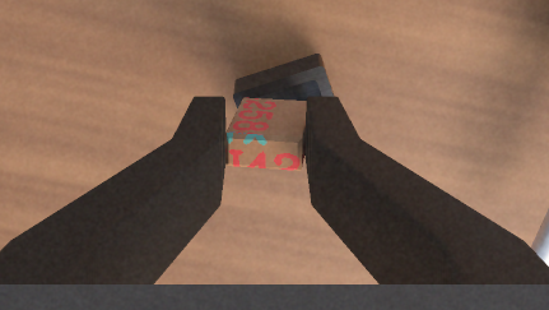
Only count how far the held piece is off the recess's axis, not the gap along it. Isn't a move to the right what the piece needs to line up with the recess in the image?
Yes
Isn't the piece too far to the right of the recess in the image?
No
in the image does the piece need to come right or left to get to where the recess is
right
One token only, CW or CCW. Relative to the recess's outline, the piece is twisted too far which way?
CW
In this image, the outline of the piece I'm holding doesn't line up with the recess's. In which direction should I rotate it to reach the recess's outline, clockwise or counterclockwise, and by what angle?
Counterclockwise, 19°.
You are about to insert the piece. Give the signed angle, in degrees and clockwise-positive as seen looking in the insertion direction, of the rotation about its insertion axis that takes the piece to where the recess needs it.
-19°
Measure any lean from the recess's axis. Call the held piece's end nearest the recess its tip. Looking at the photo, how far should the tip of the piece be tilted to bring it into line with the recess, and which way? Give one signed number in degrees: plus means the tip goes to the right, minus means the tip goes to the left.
-9°
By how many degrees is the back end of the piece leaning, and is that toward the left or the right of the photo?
9°, toward the left.
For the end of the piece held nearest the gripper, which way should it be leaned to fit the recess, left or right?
right
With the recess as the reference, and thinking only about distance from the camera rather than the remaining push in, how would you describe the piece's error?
Further from the camera than the target
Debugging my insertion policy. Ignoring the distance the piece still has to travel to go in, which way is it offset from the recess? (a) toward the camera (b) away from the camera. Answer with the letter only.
b
